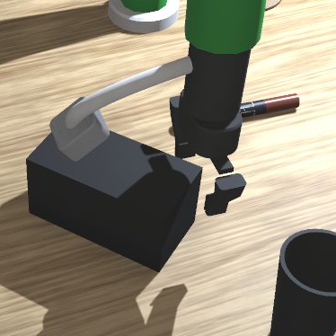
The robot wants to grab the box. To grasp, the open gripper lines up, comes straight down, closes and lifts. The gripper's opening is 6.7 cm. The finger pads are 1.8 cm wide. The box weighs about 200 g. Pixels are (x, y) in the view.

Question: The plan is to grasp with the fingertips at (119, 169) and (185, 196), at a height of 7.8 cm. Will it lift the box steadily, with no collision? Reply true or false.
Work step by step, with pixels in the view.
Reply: Way in: clear.
Between the pads: nothing. They close 0.3 cm short of it.
Answer: false
